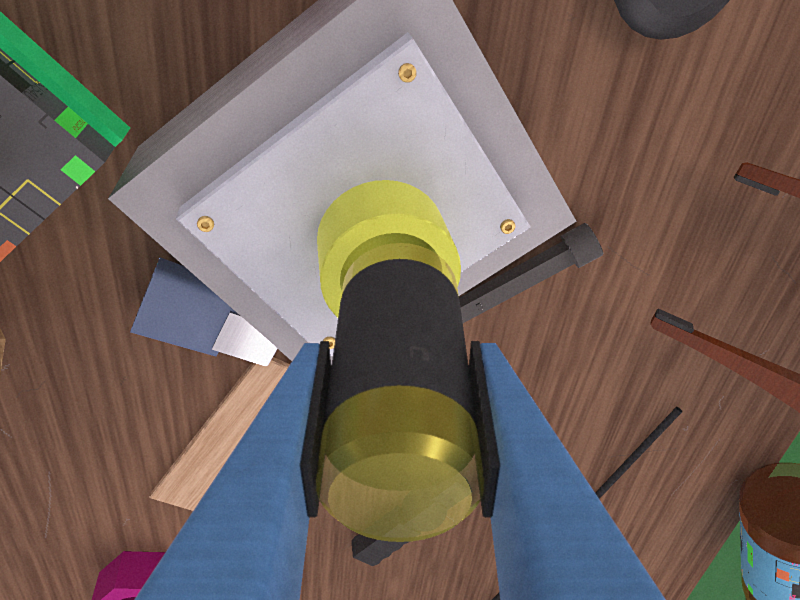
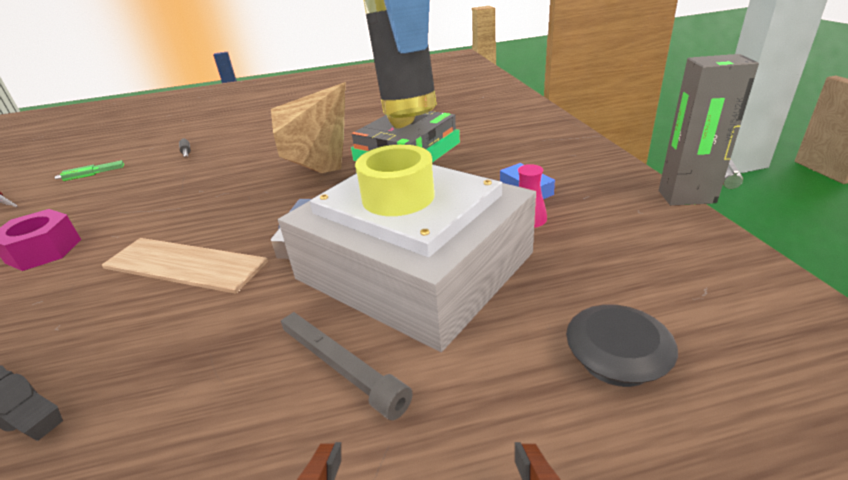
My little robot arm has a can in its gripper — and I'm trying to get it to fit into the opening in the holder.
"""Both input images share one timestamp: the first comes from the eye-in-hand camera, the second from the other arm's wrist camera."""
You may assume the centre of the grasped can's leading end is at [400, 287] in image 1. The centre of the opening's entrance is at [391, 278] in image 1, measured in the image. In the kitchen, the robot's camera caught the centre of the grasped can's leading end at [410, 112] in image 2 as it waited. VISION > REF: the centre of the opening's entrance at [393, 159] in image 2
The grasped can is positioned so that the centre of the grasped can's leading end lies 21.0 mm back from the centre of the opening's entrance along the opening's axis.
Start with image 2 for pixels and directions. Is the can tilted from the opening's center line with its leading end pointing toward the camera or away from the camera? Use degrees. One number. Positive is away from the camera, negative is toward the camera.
-8
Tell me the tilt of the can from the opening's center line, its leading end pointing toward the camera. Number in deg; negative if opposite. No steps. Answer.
8
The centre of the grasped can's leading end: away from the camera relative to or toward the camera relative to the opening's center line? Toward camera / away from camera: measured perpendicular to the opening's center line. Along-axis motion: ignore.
Away
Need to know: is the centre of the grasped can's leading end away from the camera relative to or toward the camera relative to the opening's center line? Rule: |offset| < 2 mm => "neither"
Away
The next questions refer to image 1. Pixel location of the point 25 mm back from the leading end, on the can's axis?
[400, 363]
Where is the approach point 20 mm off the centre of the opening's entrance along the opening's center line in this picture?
[403, 325]
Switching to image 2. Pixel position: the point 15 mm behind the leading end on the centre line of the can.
[405, 78]
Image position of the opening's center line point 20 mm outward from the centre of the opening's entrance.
[388, 119]
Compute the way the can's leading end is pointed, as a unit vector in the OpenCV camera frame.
[0.15, 0.89, 0.43]
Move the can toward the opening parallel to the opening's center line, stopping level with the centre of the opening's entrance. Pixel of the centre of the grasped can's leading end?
[414, 154]
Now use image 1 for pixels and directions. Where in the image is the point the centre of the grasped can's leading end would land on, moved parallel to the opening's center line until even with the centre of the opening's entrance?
[387, 241]
